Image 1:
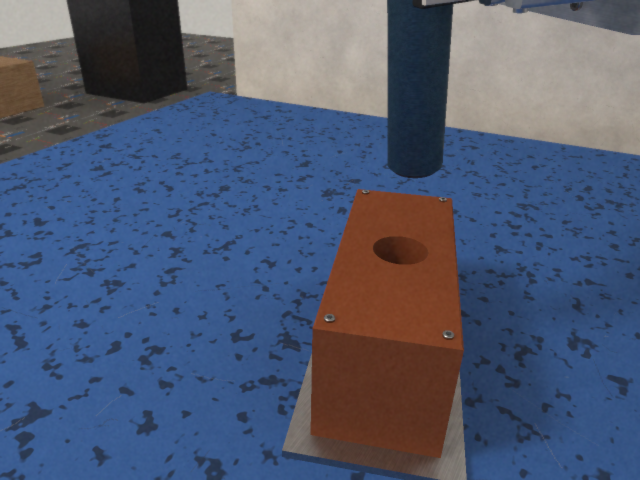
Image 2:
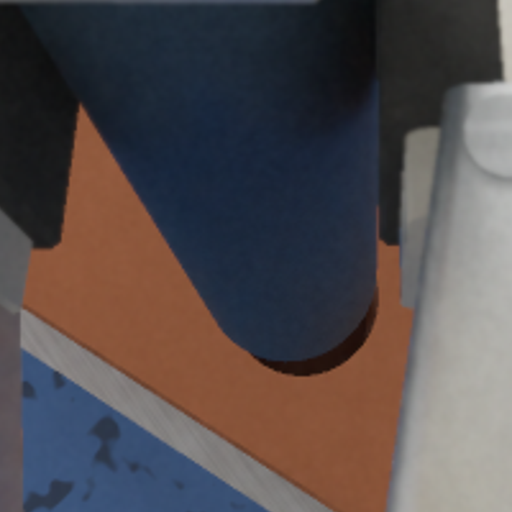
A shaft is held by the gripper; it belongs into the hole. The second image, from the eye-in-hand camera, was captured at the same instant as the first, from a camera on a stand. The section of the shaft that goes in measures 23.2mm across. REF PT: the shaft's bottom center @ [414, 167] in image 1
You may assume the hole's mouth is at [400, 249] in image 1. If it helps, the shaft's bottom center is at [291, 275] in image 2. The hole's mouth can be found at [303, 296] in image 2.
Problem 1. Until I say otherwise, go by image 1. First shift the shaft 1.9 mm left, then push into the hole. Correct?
Not yet. Tilt the shaft's top 5 degrees right and 6 degrees to the far side, pivoting on its bottom. Then make that move, and slide it straight in.
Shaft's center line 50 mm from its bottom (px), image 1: [418, 47]
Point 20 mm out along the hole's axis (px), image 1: [404, 211]
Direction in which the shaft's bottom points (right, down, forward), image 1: [0.08, 0.82, 0.57]
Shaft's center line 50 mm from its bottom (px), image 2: [254, 140]
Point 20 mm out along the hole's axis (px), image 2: [301, 282]
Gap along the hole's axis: 41.3 mm
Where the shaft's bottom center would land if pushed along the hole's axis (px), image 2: [297, 306]
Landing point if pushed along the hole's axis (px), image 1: [404, 250]
